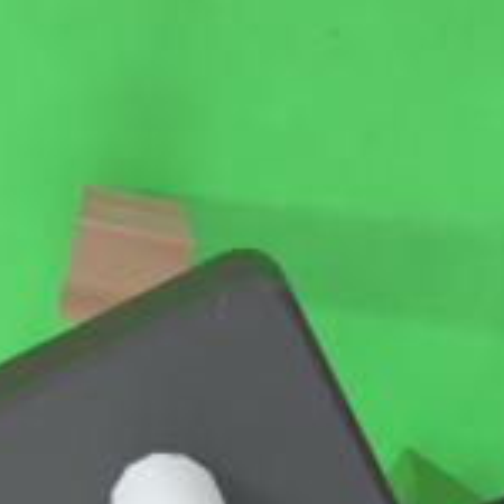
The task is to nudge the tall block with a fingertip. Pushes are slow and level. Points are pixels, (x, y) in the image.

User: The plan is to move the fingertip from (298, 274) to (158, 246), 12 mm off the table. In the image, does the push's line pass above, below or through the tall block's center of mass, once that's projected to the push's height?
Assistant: Through it

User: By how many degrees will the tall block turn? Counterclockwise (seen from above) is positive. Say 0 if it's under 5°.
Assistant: 0
